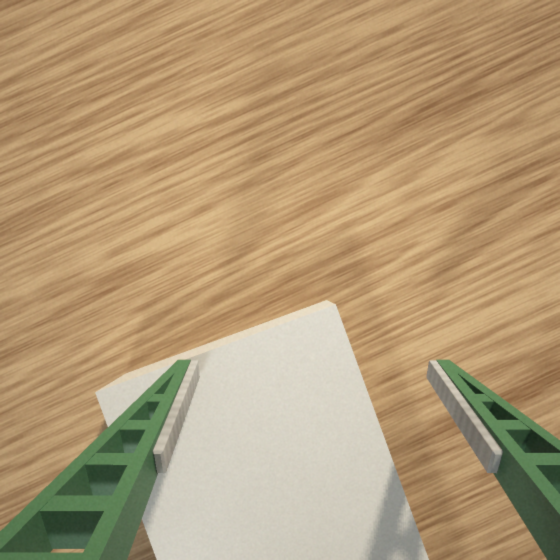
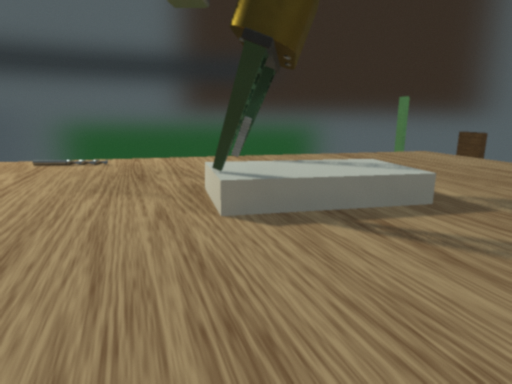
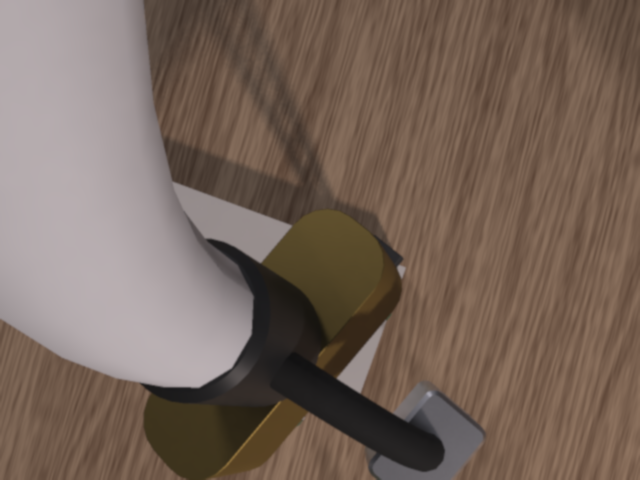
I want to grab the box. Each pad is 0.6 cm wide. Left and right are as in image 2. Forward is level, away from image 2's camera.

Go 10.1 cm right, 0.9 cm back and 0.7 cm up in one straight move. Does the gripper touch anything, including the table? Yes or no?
No
